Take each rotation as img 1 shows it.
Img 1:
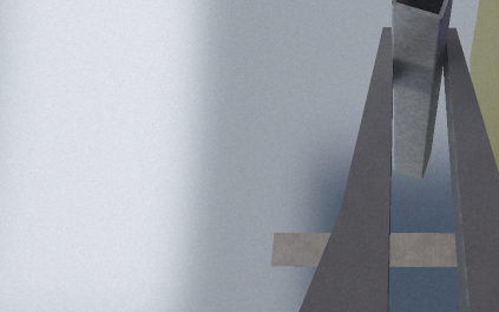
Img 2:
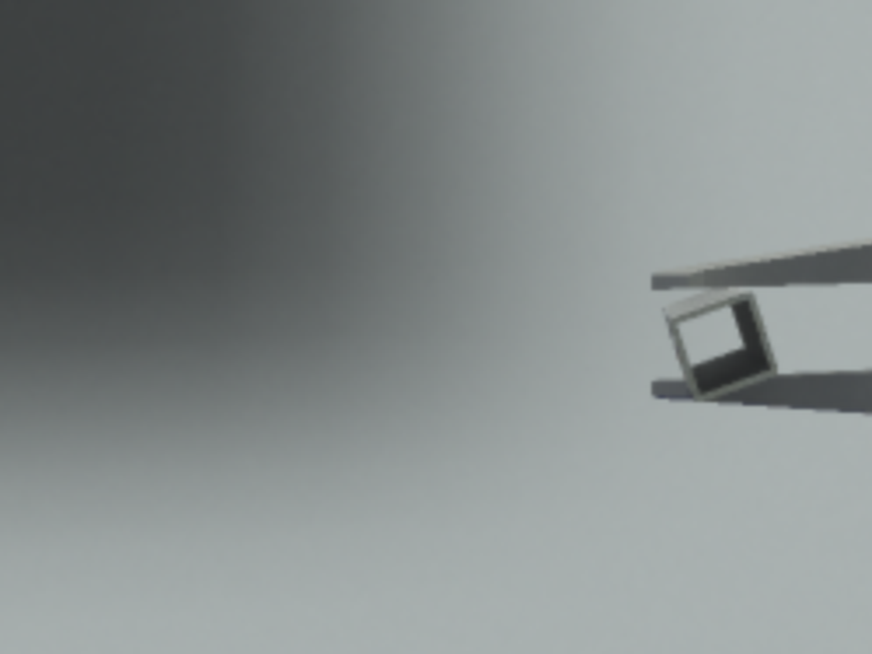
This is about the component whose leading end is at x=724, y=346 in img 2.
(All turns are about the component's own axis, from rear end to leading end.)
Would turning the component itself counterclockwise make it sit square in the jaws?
Yes
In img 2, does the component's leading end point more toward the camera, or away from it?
Toward
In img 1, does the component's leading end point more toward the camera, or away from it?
Away
